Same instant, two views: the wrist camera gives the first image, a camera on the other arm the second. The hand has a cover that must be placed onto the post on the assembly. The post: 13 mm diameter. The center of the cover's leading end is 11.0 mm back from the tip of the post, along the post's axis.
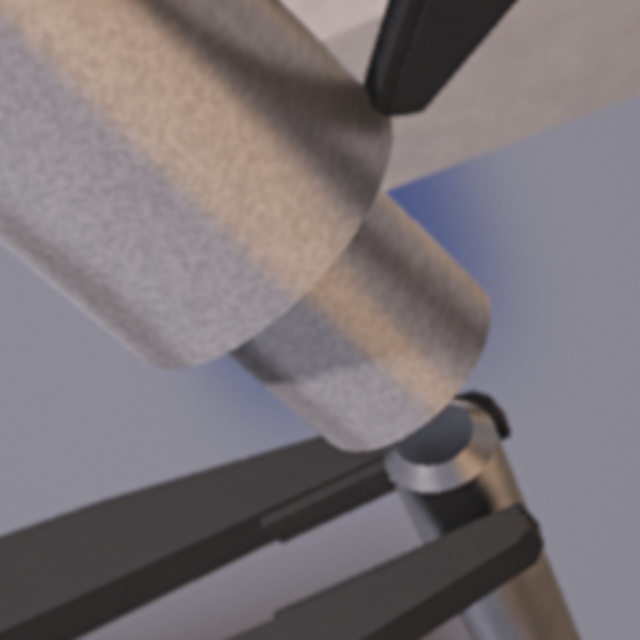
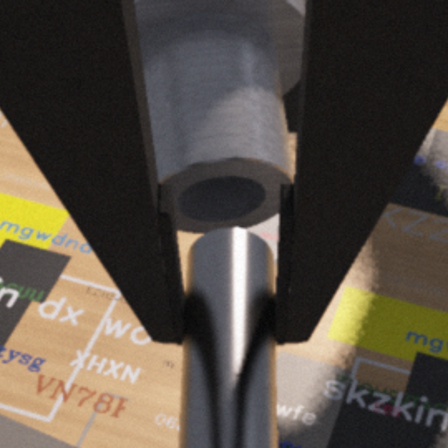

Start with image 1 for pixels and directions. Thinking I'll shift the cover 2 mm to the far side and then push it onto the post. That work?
No. That move goes the wrong way. Swing the cover's back end 19° right and 11° to the near side, pivoting on its leading end. Shift the cover 2 mm to the near side. Then slide it straight on.
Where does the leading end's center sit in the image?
[402, 362]
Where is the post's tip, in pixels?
[433, 434]
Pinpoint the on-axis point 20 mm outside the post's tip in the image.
[380, 316]
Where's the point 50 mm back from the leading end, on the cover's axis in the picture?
[72, 59]
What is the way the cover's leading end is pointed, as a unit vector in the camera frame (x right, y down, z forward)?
[0.71, 0.58, 0.40]
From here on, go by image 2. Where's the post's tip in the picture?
[230, 251]
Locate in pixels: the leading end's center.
[221, 199]
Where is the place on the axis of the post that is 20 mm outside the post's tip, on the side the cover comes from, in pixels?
[231, 161]
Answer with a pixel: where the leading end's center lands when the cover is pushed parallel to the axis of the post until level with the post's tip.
[220, 250]
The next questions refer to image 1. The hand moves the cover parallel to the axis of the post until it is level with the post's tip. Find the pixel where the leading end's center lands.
[430, 424]
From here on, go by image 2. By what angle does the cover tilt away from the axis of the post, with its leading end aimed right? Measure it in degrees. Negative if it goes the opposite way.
8
